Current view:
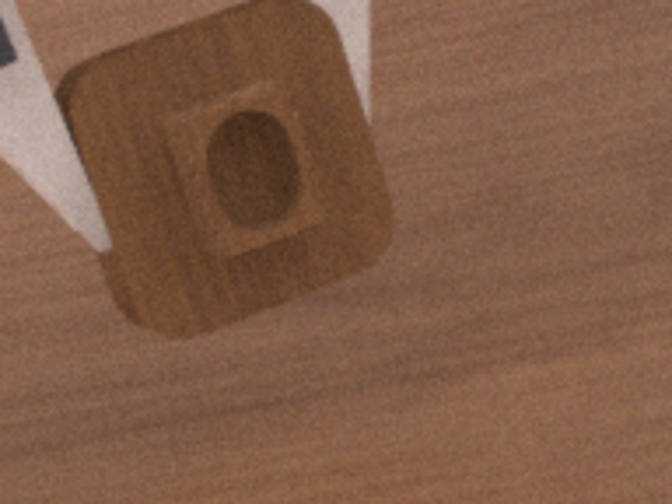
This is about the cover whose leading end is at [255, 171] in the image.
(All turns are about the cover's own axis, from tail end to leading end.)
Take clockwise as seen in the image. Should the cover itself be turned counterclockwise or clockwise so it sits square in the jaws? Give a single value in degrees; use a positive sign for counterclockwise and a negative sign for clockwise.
5
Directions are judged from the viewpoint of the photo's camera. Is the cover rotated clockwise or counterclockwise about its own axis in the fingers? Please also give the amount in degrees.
5° clockwise
